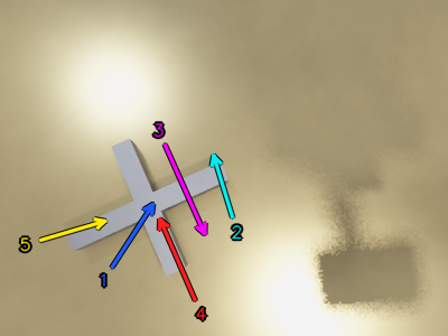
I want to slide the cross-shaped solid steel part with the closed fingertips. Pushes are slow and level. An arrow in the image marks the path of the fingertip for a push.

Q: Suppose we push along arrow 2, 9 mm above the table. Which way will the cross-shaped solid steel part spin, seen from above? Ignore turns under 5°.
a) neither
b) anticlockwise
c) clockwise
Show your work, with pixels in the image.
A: The push goes from (232, 217) to (213, 155).
In the image, it goes mostly up.
The center of mass is at (150, 206).
The push's line passes right of the center of mass.
Pushing up, right of the center of mass, turns it counterclockwise.
Answer: b
